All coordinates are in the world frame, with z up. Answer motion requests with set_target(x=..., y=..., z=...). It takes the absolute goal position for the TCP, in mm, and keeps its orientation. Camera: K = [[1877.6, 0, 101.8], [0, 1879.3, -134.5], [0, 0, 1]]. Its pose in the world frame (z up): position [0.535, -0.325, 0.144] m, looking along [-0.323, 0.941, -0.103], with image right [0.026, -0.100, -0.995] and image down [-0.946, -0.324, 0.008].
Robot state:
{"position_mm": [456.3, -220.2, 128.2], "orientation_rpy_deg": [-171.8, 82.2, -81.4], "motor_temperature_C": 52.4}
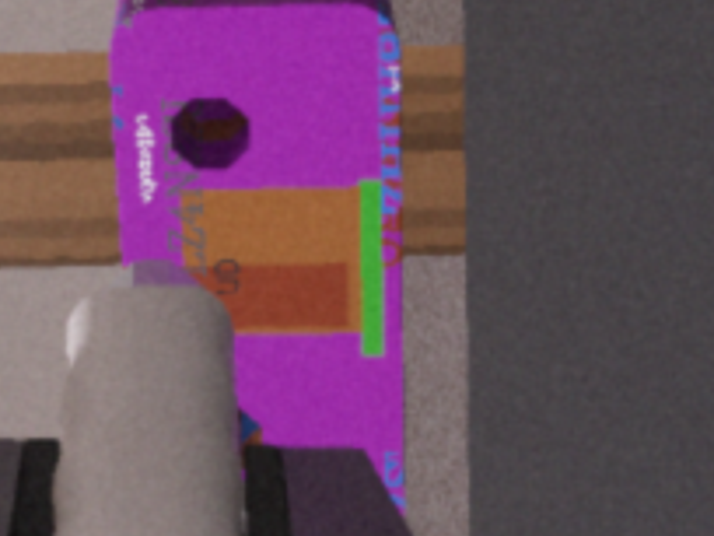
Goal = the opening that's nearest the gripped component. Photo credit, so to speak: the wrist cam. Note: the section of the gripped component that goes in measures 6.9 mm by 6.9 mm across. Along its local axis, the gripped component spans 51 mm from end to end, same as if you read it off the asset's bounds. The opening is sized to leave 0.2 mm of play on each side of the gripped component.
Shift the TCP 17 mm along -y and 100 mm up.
set_target(x=456.3, y=-237.2, z=228.2)

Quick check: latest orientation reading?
[-171.8, 82.2, -81.4]
